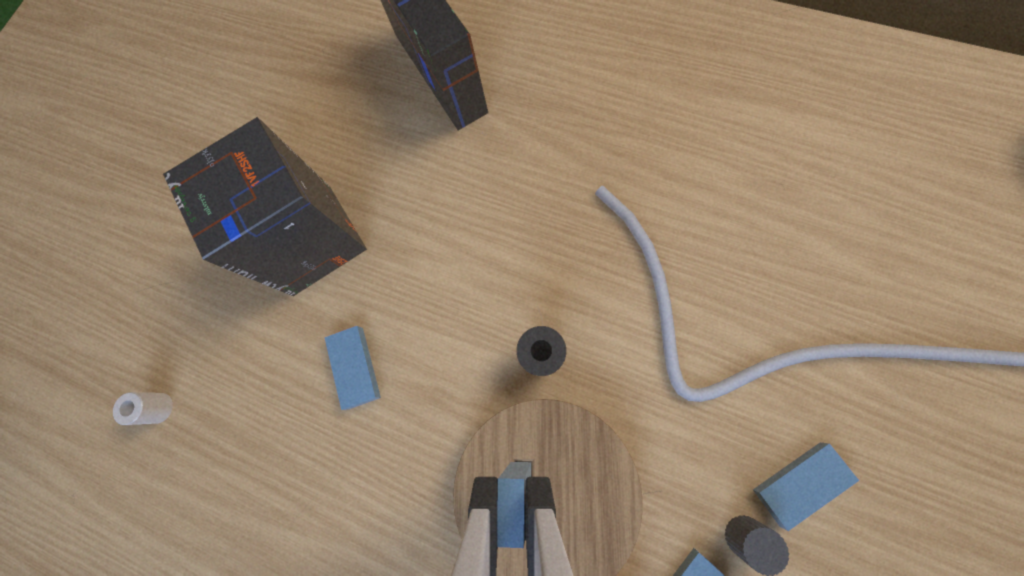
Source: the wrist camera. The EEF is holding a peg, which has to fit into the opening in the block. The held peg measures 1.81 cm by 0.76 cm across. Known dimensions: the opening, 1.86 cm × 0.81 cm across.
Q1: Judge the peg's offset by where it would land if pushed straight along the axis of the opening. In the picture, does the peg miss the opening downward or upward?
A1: It misses upward in the picture.
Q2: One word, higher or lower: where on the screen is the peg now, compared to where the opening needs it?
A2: higher
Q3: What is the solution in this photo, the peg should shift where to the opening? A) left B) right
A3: A
